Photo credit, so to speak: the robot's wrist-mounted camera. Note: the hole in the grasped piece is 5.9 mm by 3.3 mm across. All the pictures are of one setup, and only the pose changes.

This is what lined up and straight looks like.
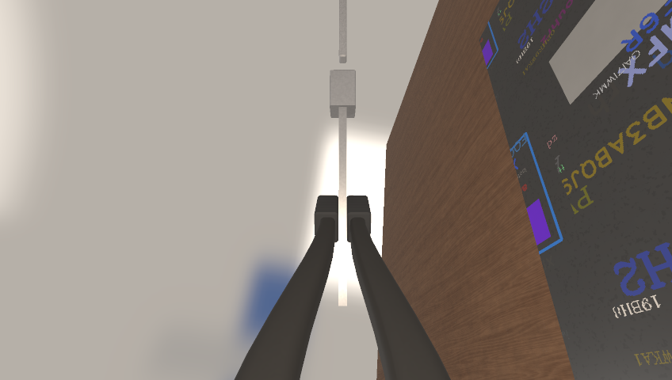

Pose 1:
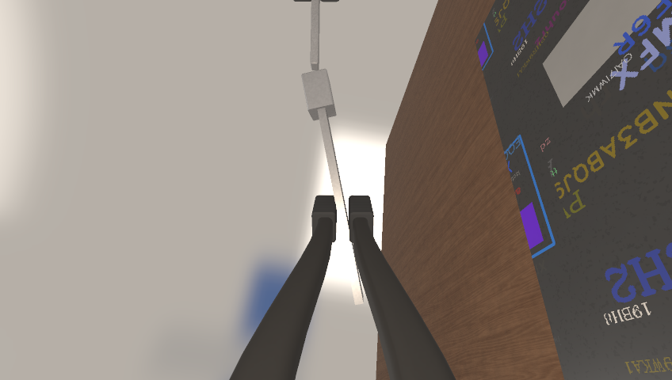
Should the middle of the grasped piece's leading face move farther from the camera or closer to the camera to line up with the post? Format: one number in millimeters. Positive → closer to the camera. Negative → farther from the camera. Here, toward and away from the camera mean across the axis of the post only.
1

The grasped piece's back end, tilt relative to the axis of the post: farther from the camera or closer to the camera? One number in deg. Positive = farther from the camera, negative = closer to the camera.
0.7
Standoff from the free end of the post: 4 mm

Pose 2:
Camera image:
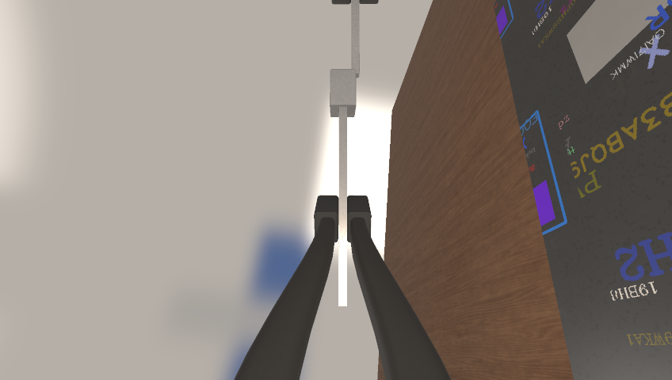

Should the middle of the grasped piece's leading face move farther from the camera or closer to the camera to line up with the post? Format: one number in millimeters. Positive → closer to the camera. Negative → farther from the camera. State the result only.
-1

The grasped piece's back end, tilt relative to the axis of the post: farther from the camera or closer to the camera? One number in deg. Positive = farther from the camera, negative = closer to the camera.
-5.3
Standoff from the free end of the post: 1 mm

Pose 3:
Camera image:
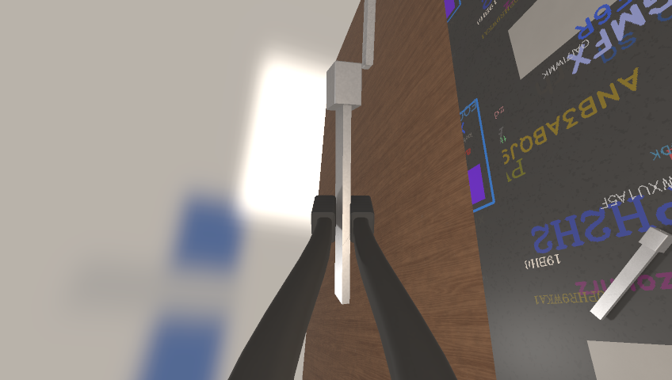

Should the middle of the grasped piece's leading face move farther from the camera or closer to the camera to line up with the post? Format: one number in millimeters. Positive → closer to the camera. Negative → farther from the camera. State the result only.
-4

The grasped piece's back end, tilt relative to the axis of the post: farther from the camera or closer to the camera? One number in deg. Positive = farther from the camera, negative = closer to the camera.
0.5
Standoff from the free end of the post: 2 mm

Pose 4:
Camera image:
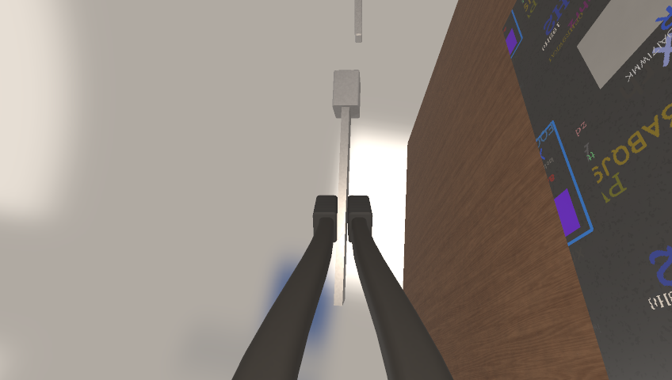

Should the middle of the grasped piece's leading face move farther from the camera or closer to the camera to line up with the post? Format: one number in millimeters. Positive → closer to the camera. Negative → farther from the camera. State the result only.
-2

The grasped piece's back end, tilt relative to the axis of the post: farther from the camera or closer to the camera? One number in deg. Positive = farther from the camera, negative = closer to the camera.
-0.3
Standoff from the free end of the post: 17 mm

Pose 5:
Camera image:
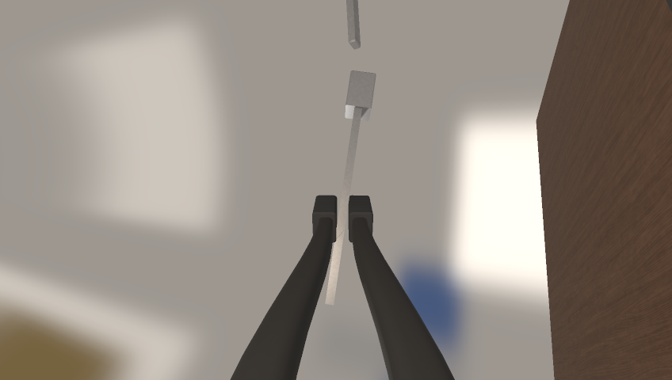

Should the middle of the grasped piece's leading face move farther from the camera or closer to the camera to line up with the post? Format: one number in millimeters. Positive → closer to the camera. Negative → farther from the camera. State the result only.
5

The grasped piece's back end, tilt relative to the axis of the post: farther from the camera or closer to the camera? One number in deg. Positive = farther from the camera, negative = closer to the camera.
-1.5
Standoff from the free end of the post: 11 mm

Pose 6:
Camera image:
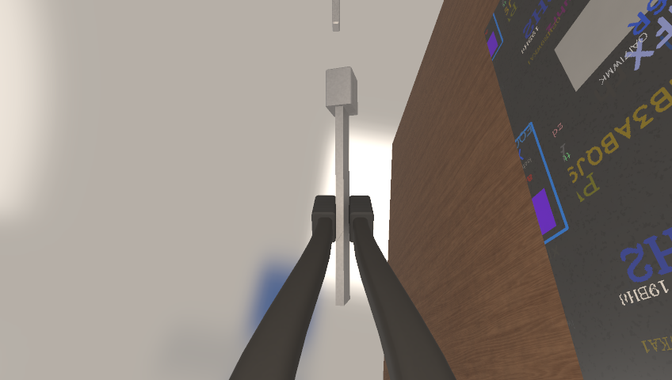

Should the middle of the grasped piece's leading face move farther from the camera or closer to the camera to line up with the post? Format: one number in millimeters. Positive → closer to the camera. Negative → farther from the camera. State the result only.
0

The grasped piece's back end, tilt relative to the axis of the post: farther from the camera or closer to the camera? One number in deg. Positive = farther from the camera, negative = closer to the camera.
2.6
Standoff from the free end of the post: 19 mm

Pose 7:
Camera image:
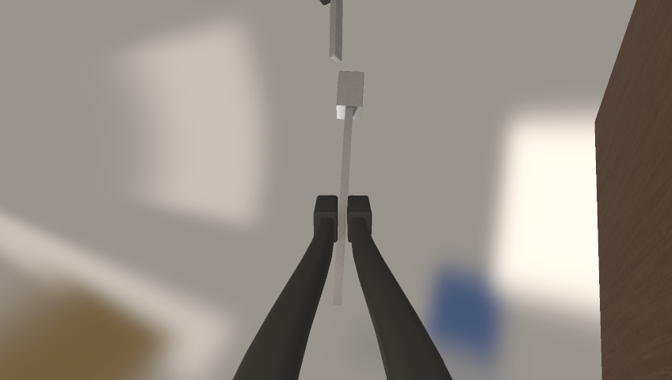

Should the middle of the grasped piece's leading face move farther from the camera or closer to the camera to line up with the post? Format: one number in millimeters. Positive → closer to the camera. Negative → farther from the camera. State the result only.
-2

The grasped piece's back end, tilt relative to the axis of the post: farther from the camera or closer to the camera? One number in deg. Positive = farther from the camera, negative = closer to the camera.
-1.4
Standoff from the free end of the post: 10 mm
